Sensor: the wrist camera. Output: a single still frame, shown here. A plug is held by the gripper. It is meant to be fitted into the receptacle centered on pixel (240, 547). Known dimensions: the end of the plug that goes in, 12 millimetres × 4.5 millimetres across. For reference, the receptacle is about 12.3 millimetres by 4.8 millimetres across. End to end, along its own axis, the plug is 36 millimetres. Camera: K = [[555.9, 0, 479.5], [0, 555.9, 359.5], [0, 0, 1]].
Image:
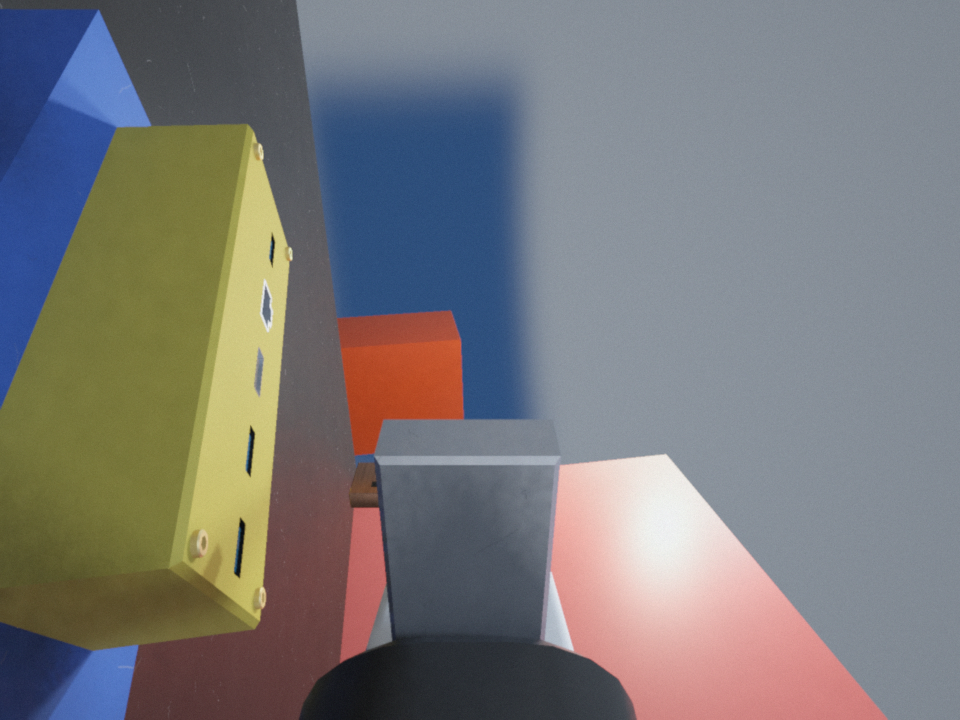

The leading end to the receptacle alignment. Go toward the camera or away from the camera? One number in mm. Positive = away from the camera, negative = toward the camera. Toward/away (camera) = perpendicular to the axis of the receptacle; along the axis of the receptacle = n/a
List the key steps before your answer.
Leading end at (354, 484), receptacle at (240, 547)
Gap along the axis ≈ 24.3 mm
Pushed straight in, it lands at (250, 495)
Its miss has a component of 11.2 px away from the camera
Scale that way ≈ 1.32 px/mm
Offset = 11.2 / 1.32 = 8.5 mm
Final answer: -8.5
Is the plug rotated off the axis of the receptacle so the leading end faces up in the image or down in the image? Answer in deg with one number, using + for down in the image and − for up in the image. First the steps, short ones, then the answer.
Leading end at (354, 484)
10 mm back along its center line: (395, 484)
If it were straight, that would be at (395, 480)
The difference has a component of 4.4 px down in the image
At about 4.16 px/mm, that's 4.4 / 4.16 = 1.1 mm
Its back end leans asin(1.1 / 10) = 6° that way, so its leading end points up in the image
Final answer: -6
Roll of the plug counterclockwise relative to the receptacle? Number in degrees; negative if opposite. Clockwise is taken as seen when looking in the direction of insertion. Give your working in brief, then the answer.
Across its leading end, its midline runs from (353, 477) to (355, 491)
Matched to the receptacle, that would run from (352, 480) to (356, 488)
So it's rolled about 28° clockwise
Final answer: -28
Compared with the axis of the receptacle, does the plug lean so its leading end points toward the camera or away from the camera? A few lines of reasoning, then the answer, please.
If it were straight, the plug would be seen about 84° from end-on
It's seen about 78° from end-on
Its back end leans 84 - 78 = 6° toward the camera, so its leading end points away from the camera
Final answer: away
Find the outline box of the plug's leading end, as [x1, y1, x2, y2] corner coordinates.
[348, 461, 359, 508]
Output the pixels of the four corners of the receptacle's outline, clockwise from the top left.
(239, 516), (245, 523), (240, 579), (233, 573)
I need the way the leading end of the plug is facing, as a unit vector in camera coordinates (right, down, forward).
[-1.00, 0.00, -0.01]
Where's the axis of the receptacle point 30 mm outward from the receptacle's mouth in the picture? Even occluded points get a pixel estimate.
(378, 531)
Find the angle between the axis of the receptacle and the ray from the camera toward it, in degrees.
74°
